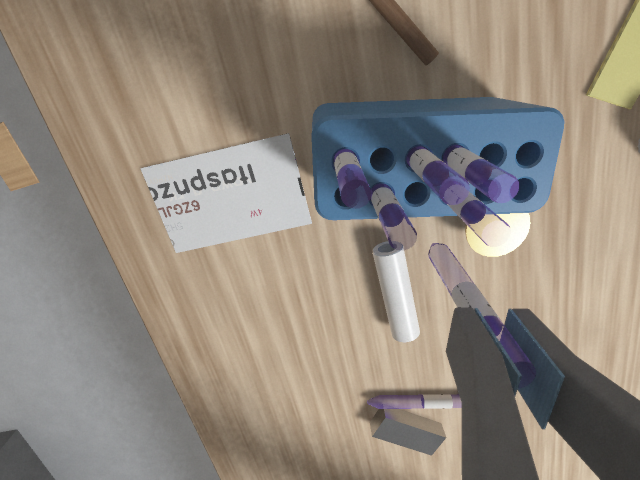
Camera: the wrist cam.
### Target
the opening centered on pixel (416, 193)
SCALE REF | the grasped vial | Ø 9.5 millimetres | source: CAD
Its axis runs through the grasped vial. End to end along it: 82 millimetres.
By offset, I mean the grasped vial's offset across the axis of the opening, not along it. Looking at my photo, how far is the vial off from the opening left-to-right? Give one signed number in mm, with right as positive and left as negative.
+10.2 mm
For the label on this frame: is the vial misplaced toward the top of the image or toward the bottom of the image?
Bottom
